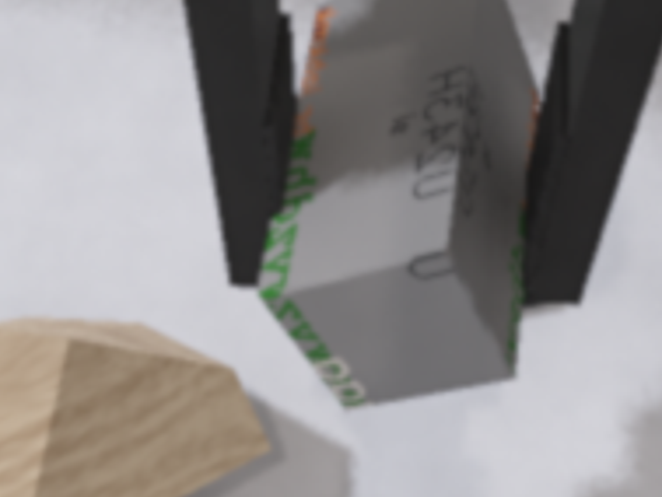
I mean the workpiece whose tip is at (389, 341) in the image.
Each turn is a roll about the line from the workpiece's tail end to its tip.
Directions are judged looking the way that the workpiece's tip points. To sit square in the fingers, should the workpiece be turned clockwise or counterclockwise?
Counterclockwise

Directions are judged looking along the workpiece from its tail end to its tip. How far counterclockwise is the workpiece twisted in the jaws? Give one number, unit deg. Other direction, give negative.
-26.2

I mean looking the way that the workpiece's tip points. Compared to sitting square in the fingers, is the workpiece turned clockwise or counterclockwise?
Clockwise
